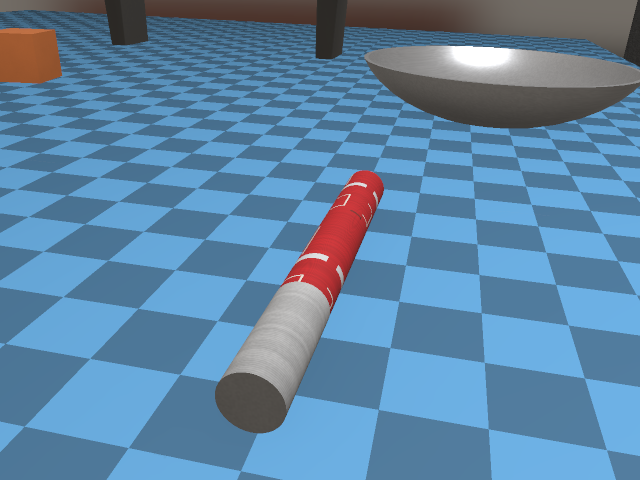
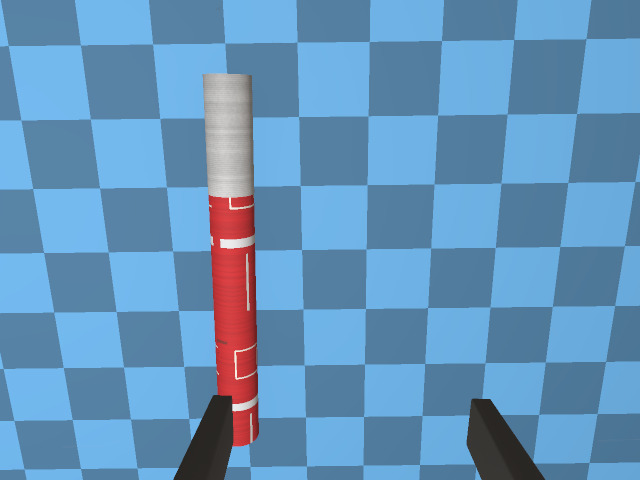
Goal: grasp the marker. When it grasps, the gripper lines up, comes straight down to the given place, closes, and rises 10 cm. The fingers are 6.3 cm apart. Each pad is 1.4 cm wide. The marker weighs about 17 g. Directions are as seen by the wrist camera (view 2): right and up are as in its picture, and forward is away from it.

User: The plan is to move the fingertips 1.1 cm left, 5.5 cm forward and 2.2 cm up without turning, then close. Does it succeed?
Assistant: No.
